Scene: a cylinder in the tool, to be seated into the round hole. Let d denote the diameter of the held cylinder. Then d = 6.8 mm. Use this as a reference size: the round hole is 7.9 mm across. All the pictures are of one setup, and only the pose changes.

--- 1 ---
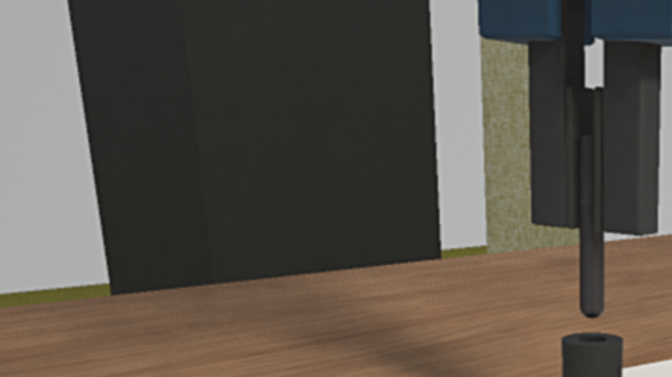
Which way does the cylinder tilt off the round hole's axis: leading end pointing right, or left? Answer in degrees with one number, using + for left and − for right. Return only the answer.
0
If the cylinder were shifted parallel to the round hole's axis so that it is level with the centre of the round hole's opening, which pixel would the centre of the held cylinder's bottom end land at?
(592, 337)

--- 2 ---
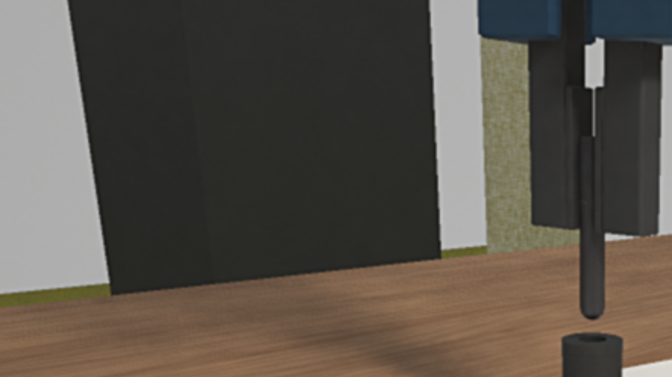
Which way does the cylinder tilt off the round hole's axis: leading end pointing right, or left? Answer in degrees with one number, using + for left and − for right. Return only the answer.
0
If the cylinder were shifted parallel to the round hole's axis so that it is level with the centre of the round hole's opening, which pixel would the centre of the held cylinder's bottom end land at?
(592, 338)

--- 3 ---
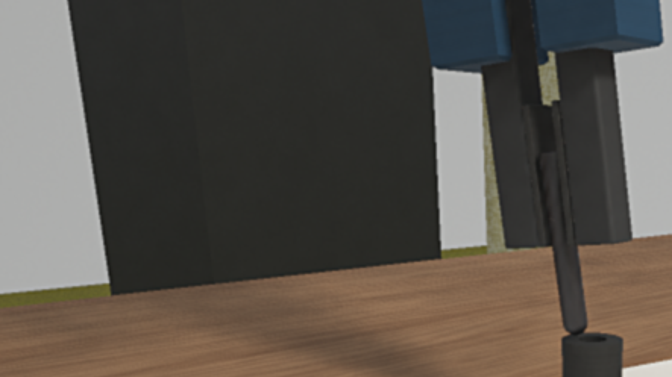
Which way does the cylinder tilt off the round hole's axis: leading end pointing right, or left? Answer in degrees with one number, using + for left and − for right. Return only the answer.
-7
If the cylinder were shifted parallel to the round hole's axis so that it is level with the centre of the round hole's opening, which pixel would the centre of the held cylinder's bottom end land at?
(576, 339)

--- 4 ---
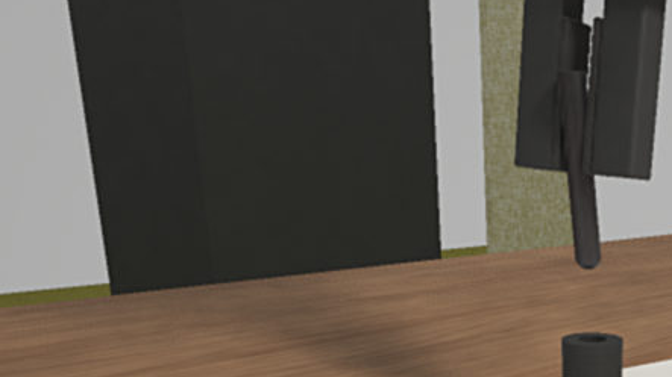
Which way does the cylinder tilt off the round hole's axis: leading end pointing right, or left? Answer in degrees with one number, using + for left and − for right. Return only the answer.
-5
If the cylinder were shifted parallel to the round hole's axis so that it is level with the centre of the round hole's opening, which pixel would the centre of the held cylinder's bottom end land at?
(589, 346)

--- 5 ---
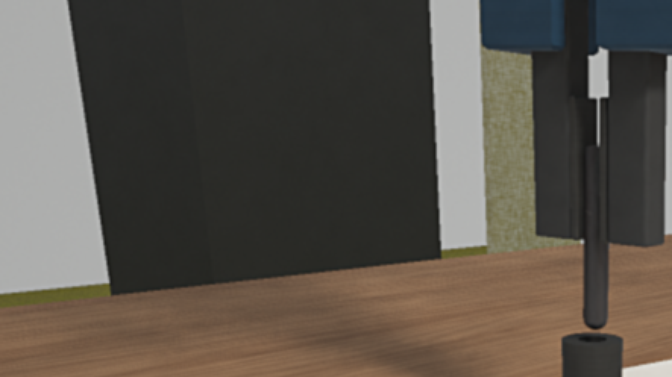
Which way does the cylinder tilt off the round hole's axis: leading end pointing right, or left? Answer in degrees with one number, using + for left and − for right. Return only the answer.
1
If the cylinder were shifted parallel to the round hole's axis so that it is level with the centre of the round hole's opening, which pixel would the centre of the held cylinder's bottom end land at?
(595, 340)

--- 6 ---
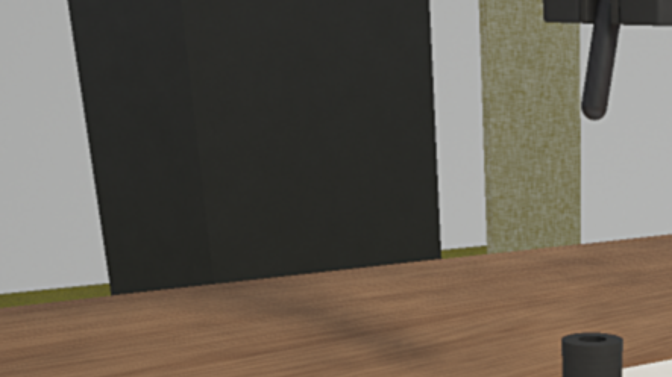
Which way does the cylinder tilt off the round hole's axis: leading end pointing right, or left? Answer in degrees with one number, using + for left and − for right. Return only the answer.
9
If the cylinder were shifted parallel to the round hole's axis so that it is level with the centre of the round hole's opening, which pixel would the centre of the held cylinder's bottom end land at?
(592, 337)

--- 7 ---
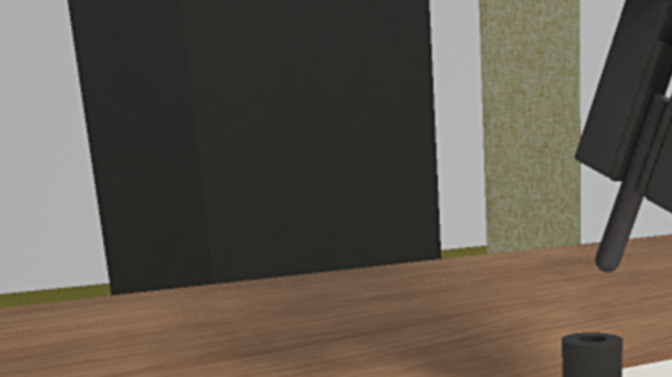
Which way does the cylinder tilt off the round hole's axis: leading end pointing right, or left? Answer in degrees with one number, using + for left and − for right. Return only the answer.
18
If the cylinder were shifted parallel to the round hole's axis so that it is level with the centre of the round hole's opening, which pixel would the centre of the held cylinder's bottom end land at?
(603, 339)

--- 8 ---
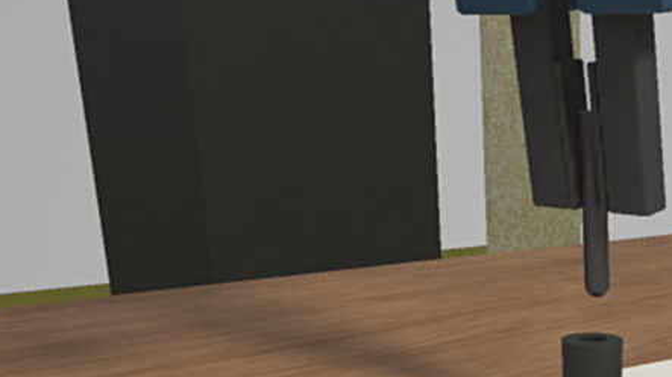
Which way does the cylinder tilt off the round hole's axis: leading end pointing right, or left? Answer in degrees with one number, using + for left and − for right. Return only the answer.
-2
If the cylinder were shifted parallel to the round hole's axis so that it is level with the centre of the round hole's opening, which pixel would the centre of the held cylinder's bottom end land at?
(597, 339)
